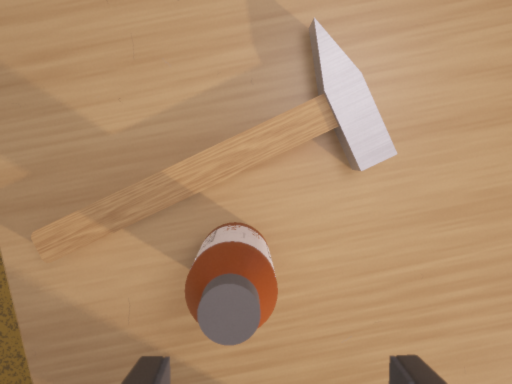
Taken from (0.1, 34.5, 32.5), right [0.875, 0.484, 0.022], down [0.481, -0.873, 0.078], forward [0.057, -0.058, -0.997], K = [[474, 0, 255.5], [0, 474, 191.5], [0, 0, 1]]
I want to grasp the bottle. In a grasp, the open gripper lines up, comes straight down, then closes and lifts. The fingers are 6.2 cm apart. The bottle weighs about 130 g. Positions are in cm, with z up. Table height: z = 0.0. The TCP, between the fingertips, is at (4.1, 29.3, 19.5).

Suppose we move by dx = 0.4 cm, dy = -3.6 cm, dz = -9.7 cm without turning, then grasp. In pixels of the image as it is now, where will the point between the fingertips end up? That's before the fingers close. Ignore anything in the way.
(236, 354)

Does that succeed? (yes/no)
no

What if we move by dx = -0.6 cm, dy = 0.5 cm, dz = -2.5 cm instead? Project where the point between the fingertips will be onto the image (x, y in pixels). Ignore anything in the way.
(265, 325)
